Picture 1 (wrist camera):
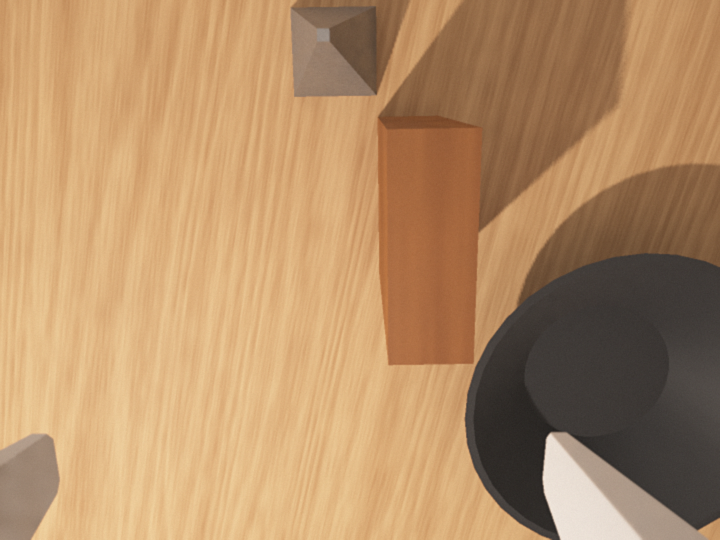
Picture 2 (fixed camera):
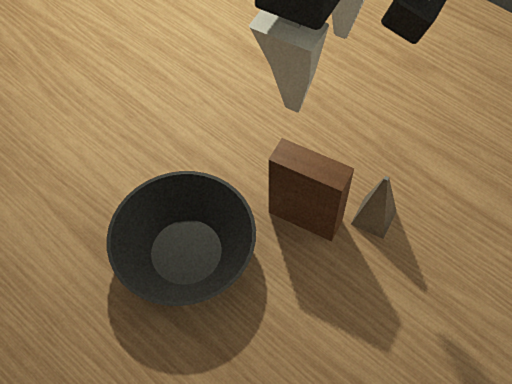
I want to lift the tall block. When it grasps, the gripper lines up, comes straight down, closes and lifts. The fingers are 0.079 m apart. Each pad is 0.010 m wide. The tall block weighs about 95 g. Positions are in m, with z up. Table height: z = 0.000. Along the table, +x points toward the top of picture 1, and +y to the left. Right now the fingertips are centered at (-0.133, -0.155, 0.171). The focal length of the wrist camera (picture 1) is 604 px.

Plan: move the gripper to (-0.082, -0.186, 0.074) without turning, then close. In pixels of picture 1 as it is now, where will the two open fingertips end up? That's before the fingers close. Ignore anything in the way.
(301, 114) and (570, 113)

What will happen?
It's held firmly, and lifts cleanly.

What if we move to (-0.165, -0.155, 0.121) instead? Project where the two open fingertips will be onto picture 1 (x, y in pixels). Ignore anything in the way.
(168, 454) and (477, 454)

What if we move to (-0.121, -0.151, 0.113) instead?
(147, 280) and (465, 279)

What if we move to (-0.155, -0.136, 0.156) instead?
(14, 511) and (417, 510)
